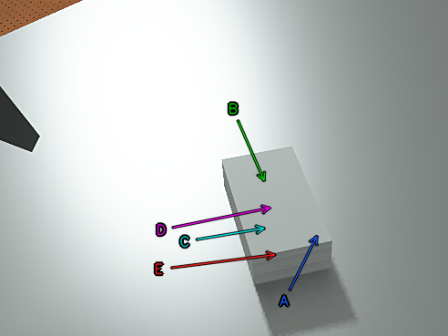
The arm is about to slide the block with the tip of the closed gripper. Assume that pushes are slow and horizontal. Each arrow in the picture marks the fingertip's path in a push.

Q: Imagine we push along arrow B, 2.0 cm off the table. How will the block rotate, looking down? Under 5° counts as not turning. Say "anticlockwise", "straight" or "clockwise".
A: straight
